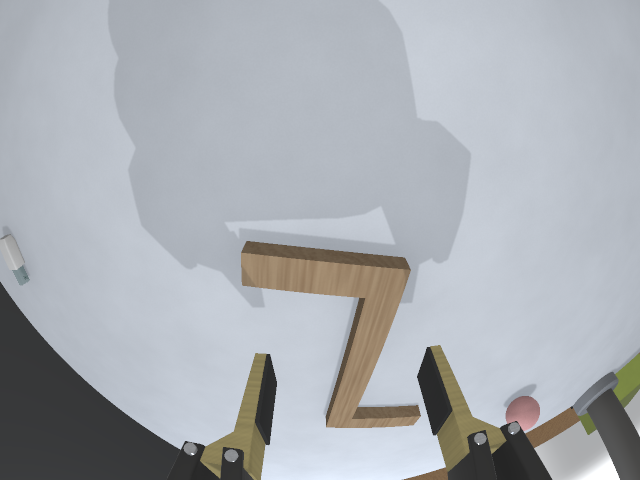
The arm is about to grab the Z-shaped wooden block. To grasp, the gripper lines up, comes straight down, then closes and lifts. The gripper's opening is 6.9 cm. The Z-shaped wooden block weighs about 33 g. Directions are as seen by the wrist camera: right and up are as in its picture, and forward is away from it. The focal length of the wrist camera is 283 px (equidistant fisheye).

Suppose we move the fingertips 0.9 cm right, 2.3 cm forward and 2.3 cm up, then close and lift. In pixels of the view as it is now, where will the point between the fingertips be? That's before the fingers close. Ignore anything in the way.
(362, 308)

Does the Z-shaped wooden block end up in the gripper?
Yes.

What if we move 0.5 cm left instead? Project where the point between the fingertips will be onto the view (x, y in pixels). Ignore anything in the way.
(338, 368)

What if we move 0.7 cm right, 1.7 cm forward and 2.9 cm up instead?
(360, 300)
